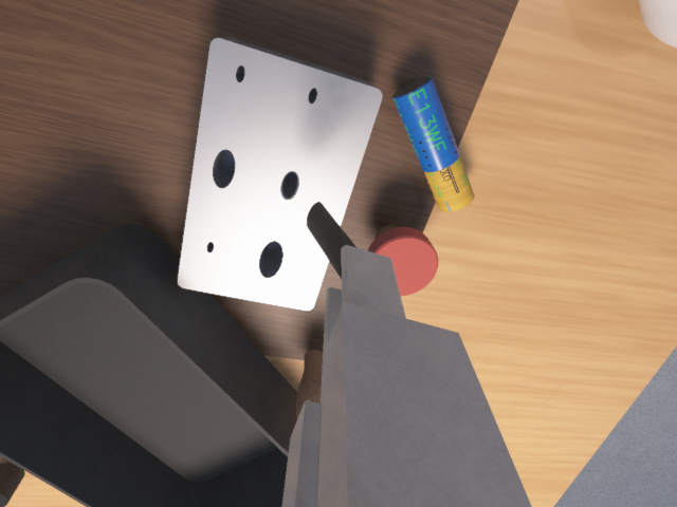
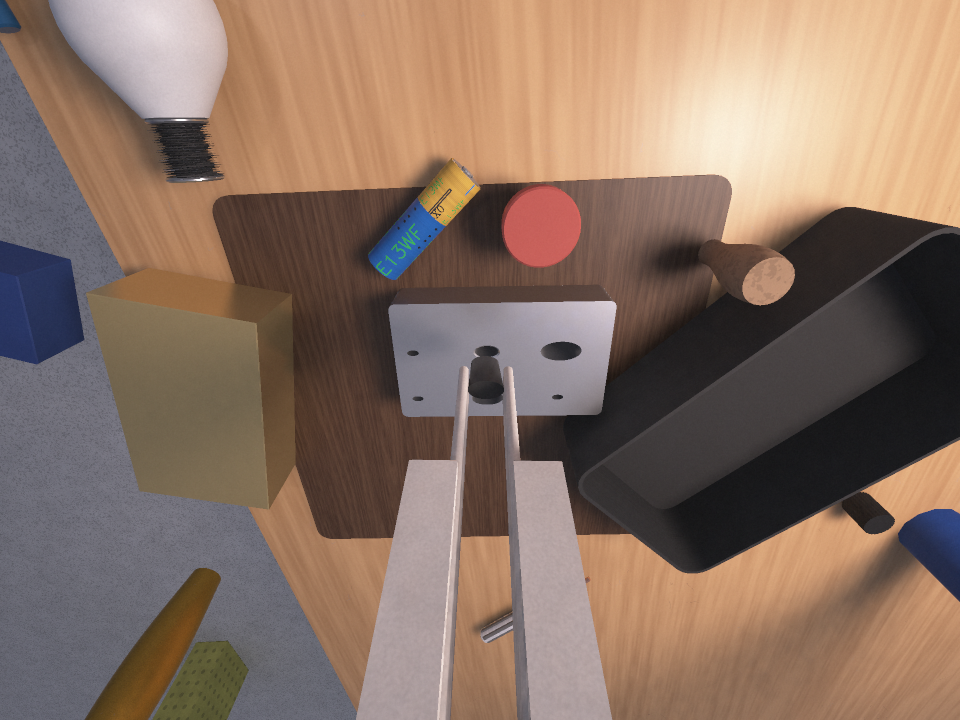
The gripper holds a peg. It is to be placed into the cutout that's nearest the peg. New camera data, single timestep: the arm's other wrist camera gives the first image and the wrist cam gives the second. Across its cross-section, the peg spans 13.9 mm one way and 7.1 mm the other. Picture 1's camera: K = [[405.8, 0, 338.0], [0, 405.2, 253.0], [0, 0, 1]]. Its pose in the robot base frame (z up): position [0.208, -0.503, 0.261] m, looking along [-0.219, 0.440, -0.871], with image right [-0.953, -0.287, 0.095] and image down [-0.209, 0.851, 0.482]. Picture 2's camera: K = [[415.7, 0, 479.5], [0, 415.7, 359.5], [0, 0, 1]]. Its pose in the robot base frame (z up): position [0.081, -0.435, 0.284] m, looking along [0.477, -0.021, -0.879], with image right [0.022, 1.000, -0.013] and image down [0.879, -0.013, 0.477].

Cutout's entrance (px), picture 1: (289, 185)
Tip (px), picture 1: (314, 216)
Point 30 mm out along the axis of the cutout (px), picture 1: (289, 209)
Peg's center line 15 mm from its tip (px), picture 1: (327, 233)
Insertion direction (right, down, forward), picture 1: [-0.09, -0.48, 0.87]
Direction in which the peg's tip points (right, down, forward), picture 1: [-0.38, -0.54, 0.75]
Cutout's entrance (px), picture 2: (486, 352)
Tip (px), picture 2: (484, 362)
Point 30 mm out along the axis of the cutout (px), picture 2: (486, 378)
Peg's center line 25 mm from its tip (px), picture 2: (485, 373)
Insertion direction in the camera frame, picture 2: [0.01, -0.48, 0.88]
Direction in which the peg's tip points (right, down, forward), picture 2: [0.00, -0.18, 0.98]
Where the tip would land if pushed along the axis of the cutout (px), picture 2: (485, 335)
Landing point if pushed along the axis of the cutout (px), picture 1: (311, 189)
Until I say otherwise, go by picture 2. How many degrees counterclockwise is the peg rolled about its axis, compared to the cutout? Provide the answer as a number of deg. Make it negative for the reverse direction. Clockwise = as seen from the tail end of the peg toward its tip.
-1
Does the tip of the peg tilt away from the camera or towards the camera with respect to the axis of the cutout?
Away
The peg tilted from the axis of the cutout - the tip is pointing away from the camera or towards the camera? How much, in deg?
Away, 18°
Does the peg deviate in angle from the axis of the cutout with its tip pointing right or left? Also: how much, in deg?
Left, 1°
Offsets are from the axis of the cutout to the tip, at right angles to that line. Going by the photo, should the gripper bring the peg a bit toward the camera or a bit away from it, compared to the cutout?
A bit away from the camera, 11.1 mm.
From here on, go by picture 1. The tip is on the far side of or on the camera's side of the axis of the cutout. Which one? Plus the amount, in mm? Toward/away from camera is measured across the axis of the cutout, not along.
Far side, 2.3 mm
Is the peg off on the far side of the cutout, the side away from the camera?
Yes
